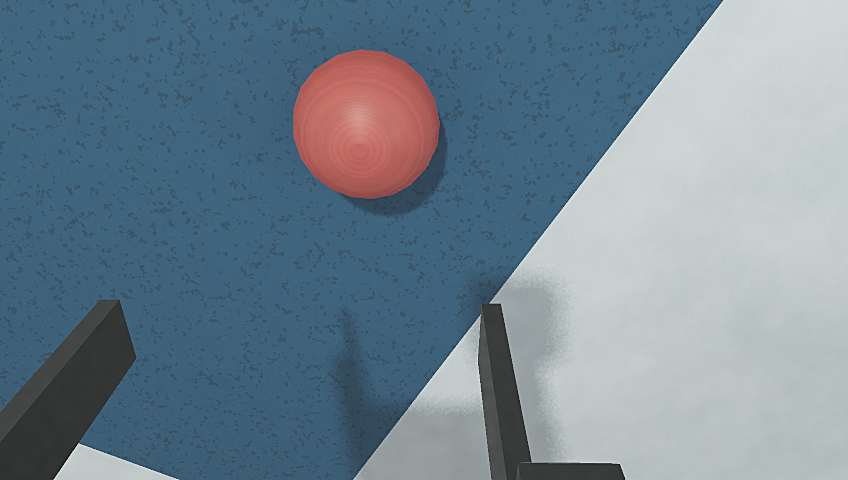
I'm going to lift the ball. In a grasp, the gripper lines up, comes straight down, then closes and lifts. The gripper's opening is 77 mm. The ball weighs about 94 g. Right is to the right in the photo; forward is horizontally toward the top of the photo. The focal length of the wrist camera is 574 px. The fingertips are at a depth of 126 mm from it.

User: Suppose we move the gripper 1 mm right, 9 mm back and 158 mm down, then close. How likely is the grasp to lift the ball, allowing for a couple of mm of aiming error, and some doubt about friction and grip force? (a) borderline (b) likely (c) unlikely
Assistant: b
